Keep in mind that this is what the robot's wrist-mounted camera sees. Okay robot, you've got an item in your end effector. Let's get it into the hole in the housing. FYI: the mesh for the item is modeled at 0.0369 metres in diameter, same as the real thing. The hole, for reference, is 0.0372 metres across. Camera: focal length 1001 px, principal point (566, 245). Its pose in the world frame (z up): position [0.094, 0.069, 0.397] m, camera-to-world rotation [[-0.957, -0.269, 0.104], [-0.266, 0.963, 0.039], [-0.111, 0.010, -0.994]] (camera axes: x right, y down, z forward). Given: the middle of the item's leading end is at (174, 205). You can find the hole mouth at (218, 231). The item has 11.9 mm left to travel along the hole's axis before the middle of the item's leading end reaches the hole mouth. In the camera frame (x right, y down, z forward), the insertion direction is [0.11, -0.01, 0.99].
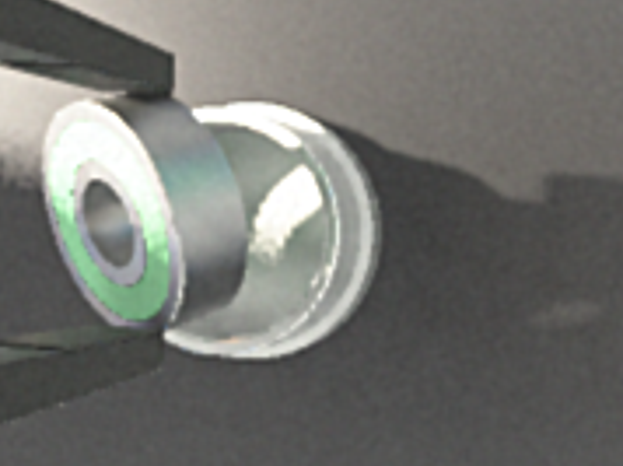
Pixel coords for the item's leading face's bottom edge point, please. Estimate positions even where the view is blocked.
(200, 314)
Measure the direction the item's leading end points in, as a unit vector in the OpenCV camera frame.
[0.59, -0.28, 0.76]
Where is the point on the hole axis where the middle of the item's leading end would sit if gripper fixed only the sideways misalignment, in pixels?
(184, 231)
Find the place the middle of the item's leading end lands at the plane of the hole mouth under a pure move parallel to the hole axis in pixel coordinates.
(209, 207)
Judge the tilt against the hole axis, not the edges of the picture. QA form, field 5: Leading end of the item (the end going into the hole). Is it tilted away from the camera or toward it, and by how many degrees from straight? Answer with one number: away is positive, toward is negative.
-31°
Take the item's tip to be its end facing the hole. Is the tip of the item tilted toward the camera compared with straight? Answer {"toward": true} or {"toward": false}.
{"toward": true}
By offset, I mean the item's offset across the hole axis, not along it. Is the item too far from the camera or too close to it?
Too far from the camera, by 1.9 mm.
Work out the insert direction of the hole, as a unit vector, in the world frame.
[0.00, 0.00, -1.00]
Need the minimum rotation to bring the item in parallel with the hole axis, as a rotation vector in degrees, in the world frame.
[24, -25, 0]
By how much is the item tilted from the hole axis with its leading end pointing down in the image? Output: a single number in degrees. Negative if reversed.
-17
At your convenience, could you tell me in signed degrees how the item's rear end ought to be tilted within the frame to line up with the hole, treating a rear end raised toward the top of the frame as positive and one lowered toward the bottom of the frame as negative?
+17°
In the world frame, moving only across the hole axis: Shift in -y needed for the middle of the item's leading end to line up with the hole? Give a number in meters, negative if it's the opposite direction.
-0.0035
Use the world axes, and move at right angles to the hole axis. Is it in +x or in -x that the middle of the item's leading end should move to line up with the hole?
-x
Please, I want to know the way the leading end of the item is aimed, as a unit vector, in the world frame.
[-0.42, -0.39, -0.82]
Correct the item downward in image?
Yes
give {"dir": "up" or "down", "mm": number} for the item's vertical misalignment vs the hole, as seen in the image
{"dir": "up", "mm": 4.1}
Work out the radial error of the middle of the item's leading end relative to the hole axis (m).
0.0045 m
